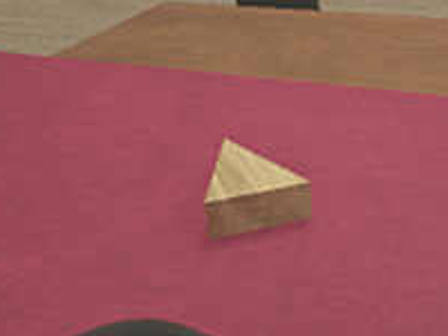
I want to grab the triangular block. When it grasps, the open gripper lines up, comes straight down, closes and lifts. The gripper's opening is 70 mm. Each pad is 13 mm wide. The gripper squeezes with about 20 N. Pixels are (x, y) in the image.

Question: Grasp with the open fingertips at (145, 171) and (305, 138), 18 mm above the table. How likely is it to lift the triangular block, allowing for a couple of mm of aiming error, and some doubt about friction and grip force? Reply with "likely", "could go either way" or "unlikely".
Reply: unlikely
